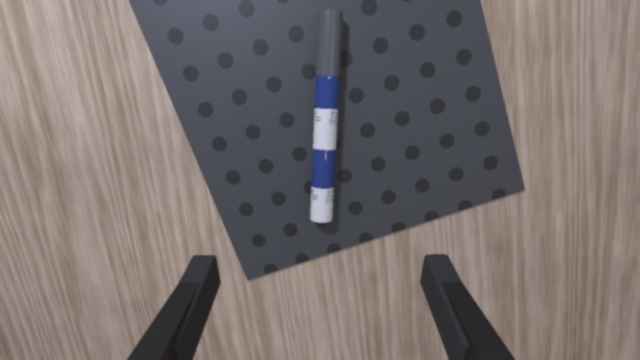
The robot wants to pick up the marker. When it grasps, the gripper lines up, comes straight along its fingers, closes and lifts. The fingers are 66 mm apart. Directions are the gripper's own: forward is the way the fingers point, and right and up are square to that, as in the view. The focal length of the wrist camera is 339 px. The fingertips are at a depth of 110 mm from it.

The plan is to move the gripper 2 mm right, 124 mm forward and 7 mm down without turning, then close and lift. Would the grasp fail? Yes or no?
Yes

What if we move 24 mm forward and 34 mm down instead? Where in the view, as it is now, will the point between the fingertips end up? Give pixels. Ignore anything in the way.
[320, 292]

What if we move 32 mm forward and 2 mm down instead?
[320, 221]

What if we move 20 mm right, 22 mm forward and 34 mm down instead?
[366, 295]
